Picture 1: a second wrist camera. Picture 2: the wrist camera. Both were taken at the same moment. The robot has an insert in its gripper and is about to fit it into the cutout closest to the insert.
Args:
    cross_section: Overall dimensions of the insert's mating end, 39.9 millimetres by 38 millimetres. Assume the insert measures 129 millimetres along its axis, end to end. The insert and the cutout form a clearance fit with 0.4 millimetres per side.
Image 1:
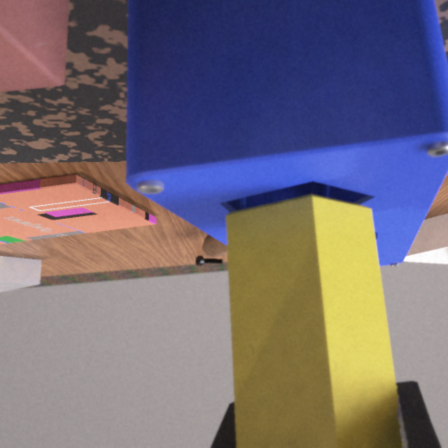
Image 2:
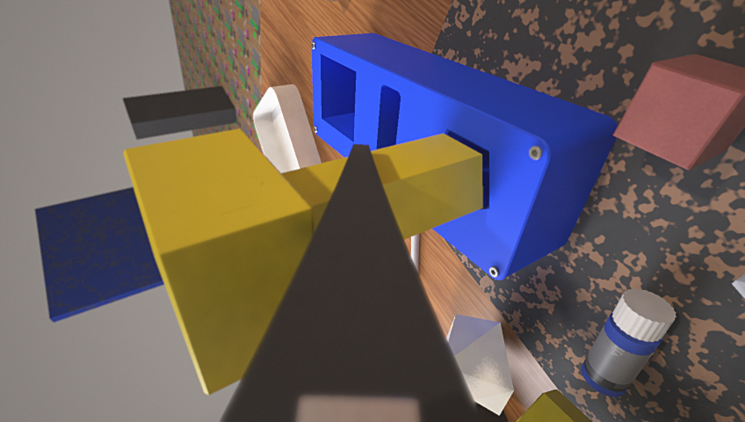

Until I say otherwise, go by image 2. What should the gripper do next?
It's lined up and straight, so guide it straight in.
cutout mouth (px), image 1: x=296, y=206
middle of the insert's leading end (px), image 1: x=297, y=215
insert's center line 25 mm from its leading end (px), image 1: x=305, y=305
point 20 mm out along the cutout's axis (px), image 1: x=303, y=277
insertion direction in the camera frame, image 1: [-0.11, -0.95, 0.29]
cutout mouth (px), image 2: x=459, y=174
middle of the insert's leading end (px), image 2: x=455, y=175
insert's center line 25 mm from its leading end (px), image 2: x=415, y=188
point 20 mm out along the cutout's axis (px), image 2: x=427, y=184
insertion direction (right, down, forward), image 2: [0.83, -0.29, 0.47]
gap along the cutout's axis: 3 mm
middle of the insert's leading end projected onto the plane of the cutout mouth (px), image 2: x=459, y=174
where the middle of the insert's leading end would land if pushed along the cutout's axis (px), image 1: x=296, y=206
